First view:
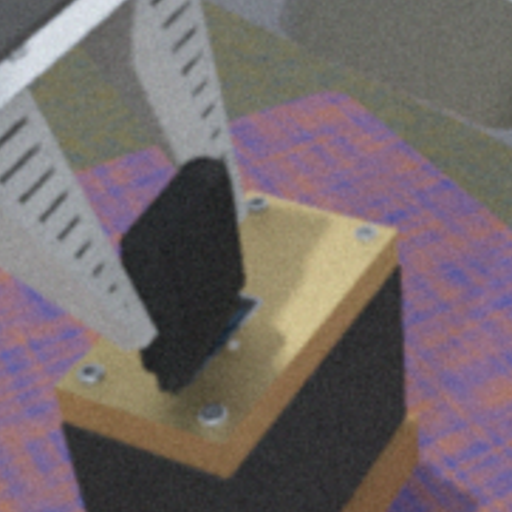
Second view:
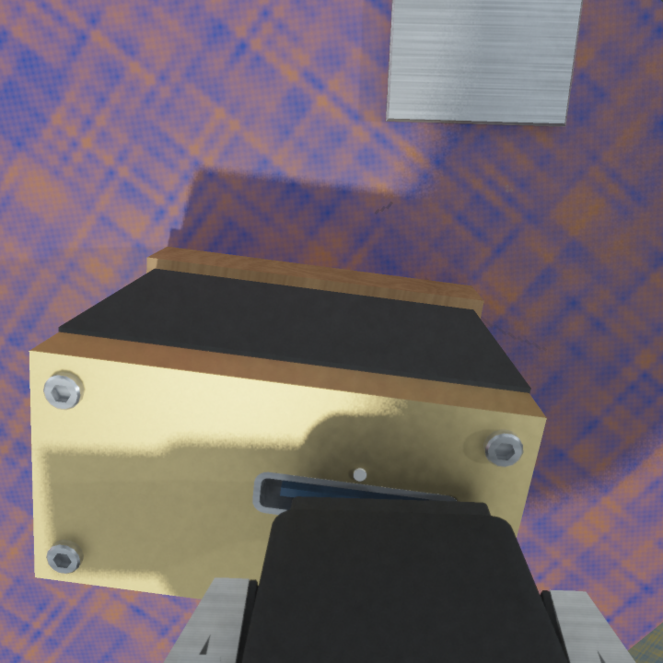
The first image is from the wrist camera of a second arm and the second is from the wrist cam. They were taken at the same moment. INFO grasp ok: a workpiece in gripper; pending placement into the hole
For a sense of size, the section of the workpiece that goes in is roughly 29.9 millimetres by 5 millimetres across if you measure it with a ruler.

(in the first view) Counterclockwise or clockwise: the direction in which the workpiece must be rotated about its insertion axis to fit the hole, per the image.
clockwise
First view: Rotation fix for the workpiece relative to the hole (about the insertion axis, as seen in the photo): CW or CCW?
CW
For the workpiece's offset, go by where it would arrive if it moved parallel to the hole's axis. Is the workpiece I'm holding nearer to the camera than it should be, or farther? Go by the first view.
It's nearer than it should be.
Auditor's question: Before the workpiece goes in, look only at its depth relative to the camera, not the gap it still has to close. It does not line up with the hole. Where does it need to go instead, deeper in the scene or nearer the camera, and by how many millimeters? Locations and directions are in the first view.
Deeper in the scene, 4.4 mm
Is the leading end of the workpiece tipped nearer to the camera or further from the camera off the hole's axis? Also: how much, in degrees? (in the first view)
0 degrees
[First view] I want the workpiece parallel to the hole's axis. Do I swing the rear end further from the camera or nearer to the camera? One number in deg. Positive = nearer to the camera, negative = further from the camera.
0
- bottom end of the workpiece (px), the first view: (200, 347)
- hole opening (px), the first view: (212, 339)
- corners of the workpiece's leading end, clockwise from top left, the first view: (221, 302), (241, 306), (178, 396), (156, 391)
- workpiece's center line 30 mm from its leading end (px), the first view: (180, 230)
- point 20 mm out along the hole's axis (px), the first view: (200, 263)
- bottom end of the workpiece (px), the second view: (388, 512)
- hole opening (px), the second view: (355, 504)
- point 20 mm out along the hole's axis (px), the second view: (355, 593)
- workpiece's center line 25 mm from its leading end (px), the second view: (400, 637)
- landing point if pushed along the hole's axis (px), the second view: (388, 505)
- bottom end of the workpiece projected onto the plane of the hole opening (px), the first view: (201, 354)
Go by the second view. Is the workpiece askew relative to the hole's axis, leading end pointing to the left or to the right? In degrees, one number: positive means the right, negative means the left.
0
